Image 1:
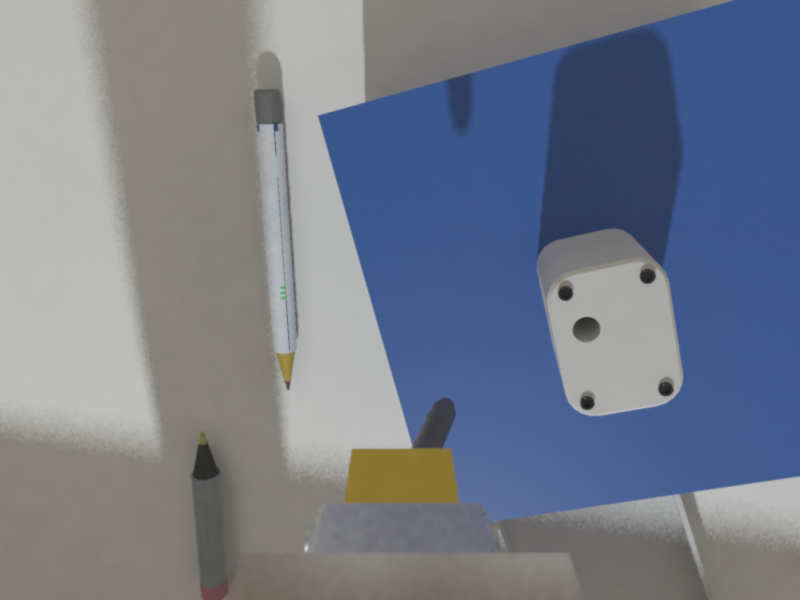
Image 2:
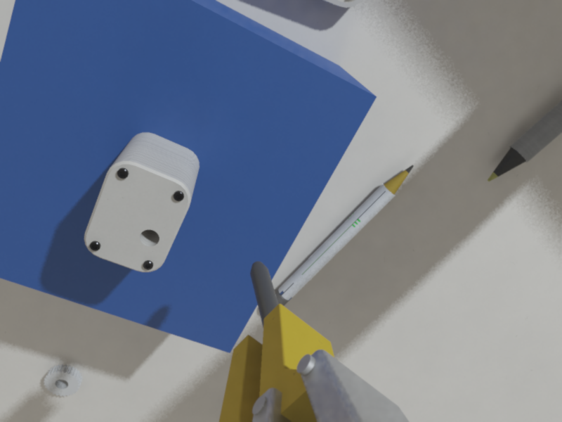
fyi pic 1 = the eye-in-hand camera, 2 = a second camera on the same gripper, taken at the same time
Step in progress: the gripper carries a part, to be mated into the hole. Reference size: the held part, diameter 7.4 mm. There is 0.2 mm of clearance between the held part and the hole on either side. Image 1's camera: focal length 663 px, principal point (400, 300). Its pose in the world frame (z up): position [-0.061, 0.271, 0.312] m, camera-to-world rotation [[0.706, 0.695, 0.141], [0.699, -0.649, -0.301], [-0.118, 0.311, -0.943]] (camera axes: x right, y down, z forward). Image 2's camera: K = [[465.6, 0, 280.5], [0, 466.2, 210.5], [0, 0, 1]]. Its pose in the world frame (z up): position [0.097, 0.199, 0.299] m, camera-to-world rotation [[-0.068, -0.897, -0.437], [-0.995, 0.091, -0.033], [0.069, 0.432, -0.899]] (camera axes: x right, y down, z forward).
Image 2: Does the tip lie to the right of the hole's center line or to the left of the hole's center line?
Right
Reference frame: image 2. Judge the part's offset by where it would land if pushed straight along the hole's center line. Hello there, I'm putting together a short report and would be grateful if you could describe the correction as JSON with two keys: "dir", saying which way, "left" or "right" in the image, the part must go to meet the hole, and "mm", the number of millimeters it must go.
{"dir": "left", "mm": 44.1}
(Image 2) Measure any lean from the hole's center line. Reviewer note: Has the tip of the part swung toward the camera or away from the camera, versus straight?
The tip has swung 3° toward the camera.
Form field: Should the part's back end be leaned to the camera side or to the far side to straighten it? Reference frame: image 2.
The back end should be leaned 3° to the camera side.
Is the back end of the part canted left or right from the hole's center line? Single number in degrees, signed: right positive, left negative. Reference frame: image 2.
9
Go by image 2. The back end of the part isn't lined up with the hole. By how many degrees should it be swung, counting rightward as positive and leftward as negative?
-9°
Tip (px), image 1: (446, 404)
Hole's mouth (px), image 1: (586, 329)
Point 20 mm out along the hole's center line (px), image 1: (598, 357)
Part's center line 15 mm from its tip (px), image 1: (434, 431)
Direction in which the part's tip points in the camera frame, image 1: [0.27, -0.33, 0.90]
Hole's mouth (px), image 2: (149, 238)
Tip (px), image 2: (257, 265)
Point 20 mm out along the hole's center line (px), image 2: (139, 264)
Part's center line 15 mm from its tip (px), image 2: (264, 289)
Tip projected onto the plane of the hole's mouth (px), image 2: (257, 254)
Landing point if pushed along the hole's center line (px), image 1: (447, 391)
